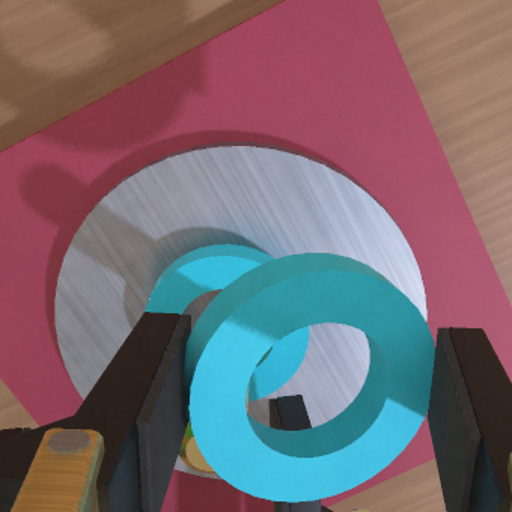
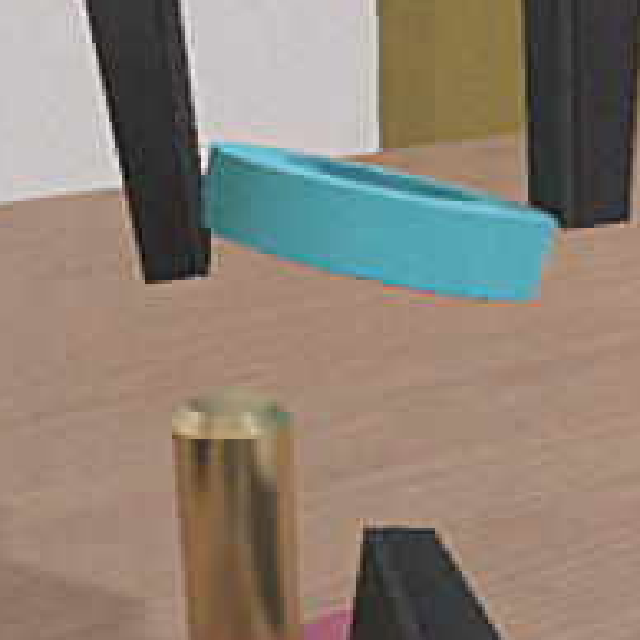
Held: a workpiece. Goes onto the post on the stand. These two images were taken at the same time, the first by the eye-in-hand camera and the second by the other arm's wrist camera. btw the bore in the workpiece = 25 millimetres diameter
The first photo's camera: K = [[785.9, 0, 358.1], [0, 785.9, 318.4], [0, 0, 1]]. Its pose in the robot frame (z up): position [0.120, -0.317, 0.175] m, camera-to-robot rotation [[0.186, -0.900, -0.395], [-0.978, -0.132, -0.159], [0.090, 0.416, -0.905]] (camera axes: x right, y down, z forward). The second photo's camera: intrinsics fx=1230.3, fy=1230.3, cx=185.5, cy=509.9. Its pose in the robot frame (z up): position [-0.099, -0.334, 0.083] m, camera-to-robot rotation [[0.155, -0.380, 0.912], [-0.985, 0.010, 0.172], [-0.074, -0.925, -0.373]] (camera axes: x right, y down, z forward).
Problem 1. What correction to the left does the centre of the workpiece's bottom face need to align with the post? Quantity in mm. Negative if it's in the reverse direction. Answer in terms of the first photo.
16

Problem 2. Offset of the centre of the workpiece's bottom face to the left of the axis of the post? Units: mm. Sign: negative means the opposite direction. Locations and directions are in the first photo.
-16

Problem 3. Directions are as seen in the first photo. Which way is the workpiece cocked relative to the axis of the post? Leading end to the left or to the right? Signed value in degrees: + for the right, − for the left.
-15

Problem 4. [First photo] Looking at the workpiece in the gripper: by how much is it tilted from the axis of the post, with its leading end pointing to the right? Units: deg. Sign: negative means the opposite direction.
-15

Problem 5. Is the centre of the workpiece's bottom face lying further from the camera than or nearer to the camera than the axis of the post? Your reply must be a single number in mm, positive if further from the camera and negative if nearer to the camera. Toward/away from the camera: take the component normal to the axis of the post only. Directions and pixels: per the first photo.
-25

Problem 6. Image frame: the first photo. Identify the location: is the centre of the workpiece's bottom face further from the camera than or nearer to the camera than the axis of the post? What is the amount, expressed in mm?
25 mm nearer

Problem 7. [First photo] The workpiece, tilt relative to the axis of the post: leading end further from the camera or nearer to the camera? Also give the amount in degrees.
2 deg further
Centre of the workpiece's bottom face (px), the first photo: (303, 368)
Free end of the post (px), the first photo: (210, 451)
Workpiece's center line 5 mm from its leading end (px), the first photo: (312, 381)
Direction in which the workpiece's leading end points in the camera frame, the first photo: [-0.35, -0.38, 0.85]
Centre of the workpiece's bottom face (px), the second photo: (363, 254)
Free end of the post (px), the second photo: (230, 402)
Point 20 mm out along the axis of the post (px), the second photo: (218, 218)
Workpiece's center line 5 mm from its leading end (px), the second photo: (373, 213)
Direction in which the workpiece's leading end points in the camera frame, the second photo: [-0.19, 0.92, 0.35]
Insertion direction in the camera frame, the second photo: [0.07, 0.92, 0.37]
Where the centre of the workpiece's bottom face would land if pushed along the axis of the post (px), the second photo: (365, 337)
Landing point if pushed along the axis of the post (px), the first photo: (302, 341)
